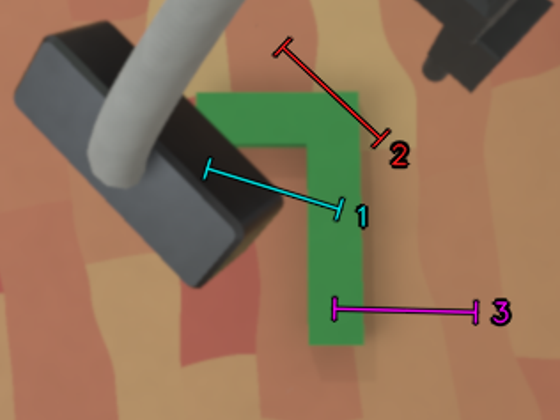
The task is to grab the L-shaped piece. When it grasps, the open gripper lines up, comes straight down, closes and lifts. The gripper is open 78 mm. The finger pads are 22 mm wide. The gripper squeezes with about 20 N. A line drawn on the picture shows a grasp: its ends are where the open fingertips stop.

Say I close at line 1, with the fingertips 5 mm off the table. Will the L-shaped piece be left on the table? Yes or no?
Yes
